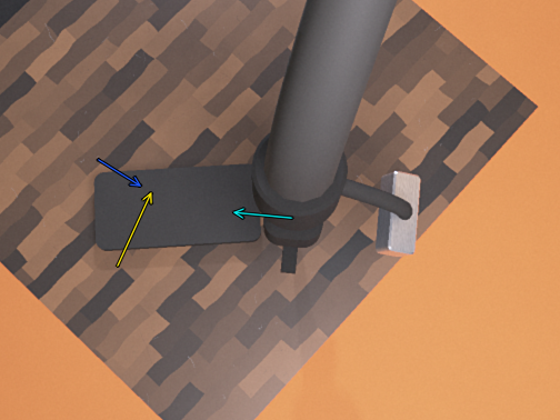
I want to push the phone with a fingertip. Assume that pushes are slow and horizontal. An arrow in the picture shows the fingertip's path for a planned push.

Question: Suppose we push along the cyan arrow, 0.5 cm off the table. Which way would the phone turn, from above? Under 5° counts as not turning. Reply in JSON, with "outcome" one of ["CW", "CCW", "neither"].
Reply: {"outcome": "neither"}
